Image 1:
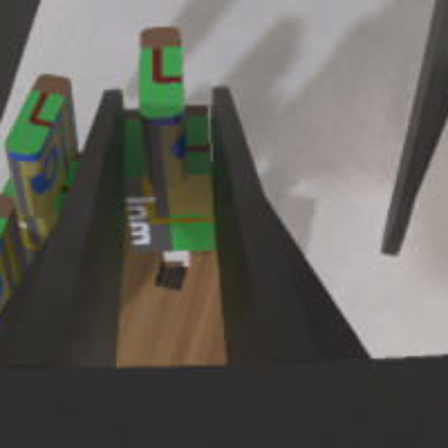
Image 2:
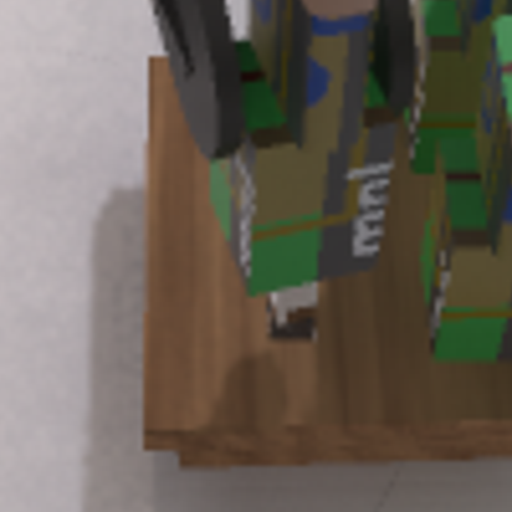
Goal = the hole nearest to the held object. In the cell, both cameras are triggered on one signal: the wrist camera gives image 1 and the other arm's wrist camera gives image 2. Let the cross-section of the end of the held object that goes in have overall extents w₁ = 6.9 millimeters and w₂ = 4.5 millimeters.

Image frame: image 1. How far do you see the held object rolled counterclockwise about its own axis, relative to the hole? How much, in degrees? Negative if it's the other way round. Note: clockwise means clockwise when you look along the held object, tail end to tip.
+15
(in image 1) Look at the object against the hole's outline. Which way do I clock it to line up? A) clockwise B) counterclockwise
A
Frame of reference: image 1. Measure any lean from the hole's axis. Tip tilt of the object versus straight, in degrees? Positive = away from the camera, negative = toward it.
+3°
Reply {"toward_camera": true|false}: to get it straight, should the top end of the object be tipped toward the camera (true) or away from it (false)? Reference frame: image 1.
{"toward_camera": false}
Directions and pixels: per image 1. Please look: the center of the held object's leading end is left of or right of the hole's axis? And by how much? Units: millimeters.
right, 1.1 mm
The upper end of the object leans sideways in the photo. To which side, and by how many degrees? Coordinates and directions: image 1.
Left, 2°
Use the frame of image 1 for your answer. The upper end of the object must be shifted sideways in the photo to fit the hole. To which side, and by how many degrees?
Right, 2°
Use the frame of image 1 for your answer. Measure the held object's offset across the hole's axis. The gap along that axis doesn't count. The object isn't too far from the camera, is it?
Yes, it is.
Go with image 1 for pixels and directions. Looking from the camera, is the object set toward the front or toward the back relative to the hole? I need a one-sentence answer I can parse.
It is set toward the back.
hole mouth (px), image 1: (172, 272)
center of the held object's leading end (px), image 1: (177, 253)
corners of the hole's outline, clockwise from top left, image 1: (164, 254), (189, 259), (180, 290), (154, 284)
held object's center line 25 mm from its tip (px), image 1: (169, 172)
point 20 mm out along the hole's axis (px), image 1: (170, 207)
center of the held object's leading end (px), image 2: (286, 300)
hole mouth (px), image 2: (291, 312)
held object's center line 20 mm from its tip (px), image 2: (295, 179)
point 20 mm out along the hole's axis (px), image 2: (295, 204)
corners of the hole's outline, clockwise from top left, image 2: (268, 286), (311, 285), (314, 338), (270, 339)
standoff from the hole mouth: 4.5 mm
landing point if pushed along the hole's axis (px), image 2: (285, 322)
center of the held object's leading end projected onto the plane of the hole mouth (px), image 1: (177, 267)
